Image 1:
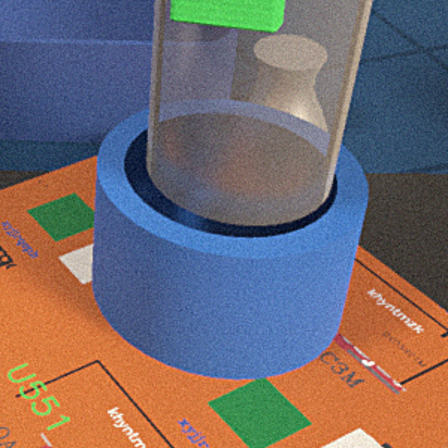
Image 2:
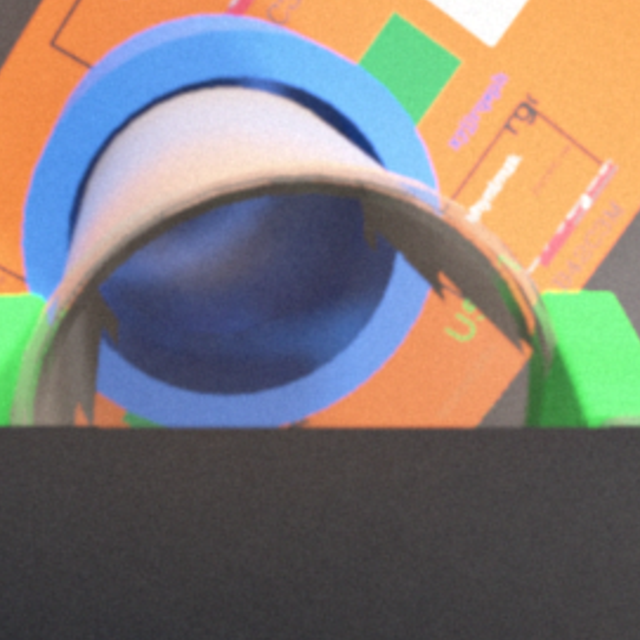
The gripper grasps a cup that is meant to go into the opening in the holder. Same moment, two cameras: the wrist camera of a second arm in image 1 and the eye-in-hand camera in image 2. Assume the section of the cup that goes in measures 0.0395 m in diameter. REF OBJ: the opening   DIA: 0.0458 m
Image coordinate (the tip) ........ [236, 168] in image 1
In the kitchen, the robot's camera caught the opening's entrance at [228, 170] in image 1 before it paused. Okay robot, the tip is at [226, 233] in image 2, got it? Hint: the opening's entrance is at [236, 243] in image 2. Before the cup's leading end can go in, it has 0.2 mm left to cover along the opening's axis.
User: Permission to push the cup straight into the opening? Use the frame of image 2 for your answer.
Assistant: Yes. It's lined up and straight, so slide it straight in.
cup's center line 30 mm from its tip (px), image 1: [252, 53]
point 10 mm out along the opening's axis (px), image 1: [232, 133]
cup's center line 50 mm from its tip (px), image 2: [281, 396]
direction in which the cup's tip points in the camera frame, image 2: [-0.22, -0.44, 0.87]
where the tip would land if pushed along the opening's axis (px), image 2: [226, 233]
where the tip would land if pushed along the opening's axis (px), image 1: [236, 168]
